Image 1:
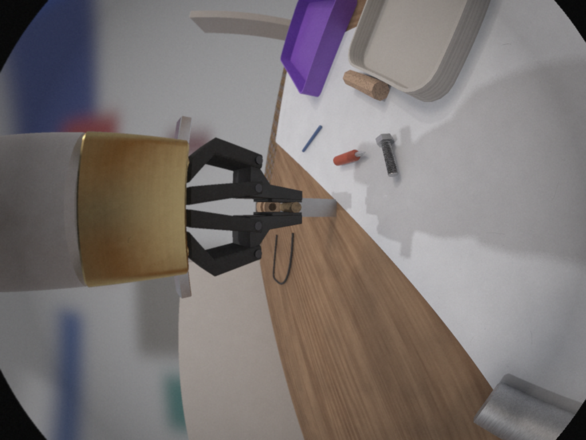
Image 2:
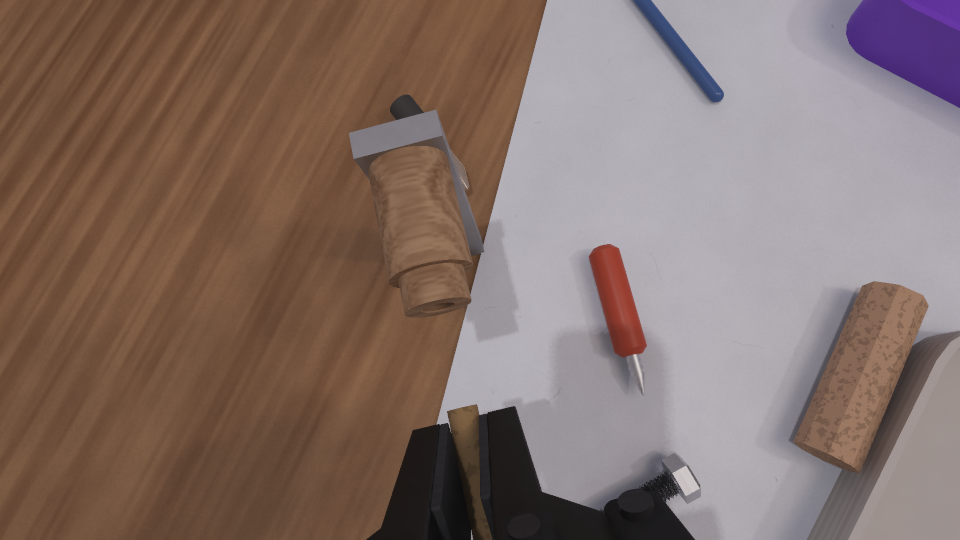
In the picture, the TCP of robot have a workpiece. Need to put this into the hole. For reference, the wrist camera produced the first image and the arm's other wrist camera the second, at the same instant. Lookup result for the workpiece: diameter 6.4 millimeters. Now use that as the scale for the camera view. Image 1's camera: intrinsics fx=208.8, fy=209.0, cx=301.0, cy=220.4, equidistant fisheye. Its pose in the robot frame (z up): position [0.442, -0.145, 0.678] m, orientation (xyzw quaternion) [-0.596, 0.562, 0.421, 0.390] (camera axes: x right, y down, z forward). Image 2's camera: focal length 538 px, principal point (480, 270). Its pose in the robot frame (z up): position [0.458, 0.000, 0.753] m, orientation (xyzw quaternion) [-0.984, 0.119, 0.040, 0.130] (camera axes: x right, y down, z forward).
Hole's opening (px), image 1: (272, 207)
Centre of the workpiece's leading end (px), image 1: (283, 207)
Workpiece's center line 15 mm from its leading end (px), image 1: (289, 207)
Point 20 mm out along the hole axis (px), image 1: (278, 207)
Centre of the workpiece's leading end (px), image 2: (462, 407)
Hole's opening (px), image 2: (438, 307)
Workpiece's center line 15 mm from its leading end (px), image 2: (478, 482)
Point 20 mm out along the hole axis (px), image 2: (458, 402)
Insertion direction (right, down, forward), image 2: [-0.22, -0.94, 0.26]
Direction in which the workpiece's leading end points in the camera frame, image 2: [-0.22, -0.94, 0.26]
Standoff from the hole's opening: 21.1 mm
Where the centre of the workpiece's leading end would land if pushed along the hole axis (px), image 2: (441, 310)
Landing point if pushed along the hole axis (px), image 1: (277, 207)
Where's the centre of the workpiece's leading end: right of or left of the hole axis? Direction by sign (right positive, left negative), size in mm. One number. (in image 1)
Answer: 3.7
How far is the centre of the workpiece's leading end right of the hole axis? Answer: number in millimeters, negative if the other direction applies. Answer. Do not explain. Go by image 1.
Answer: 3.7
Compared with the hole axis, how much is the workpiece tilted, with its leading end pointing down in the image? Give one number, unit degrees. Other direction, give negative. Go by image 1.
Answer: 0
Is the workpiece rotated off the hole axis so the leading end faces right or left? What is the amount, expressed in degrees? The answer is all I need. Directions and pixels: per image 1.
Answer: 0°
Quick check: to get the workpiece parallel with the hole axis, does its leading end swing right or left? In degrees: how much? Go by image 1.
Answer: 0°
